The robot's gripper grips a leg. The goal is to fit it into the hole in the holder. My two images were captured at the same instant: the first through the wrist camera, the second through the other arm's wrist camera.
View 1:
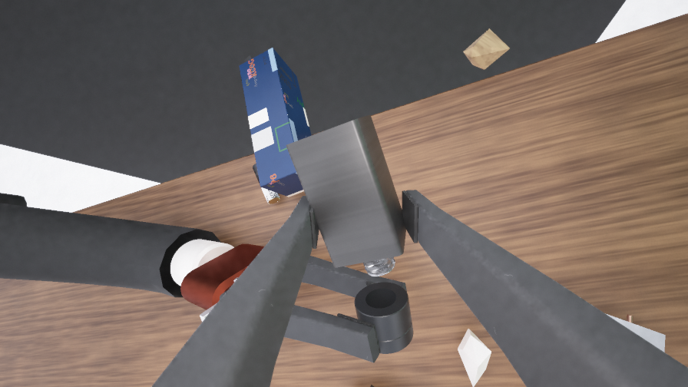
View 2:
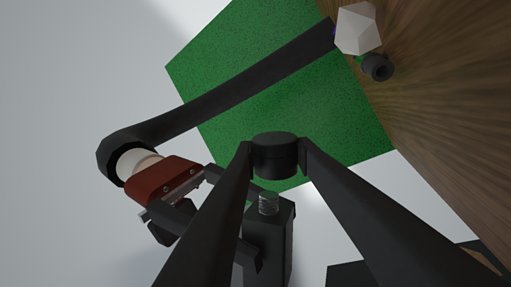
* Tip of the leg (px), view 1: (381, 267)
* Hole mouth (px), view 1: (380, 297)
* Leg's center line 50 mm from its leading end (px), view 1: (348, 177)
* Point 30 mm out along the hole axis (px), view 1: (372, 249)
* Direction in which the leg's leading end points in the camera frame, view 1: [0.34, 0.92, 0.20]
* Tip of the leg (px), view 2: (268, 194)
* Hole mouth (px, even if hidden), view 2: (275, 169)
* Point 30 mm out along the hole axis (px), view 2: (277, 206)
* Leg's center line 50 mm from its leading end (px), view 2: (268, 252)
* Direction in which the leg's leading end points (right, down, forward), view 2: [-0.01, -0.99, -0.17]
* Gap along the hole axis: 23.9 mm
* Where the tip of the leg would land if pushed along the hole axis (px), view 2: (266, 165)
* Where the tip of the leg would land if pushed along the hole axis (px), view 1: (387, 307)
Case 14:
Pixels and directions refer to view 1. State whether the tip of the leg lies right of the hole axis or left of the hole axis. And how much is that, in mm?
Right, 2.9 mm
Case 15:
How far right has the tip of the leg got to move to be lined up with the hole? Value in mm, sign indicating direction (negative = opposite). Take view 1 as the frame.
-2.9
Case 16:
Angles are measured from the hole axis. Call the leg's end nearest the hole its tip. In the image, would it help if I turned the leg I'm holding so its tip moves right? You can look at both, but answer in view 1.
No
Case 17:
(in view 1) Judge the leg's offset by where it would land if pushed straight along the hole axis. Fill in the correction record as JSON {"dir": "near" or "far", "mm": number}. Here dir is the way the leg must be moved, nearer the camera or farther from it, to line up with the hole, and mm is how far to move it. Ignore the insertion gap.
{"dir": "far", "mm": 9.0}
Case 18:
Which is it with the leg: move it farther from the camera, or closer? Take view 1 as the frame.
Move it farther from the camera, 9.0 mm.
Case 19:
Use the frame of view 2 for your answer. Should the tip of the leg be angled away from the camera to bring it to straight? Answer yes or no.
no
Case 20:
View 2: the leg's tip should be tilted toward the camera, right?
yes
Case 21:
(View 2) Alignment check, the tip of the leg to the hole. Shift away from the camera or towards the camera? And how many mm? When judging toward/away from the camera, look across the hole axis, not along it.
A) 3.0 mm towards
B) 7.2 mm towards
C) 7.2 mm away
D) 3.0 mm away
B
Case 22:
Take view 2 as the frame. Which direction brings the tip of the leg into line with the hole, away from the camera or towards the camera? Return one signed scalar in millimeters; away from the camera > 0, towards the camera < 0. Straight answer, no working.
-7.2
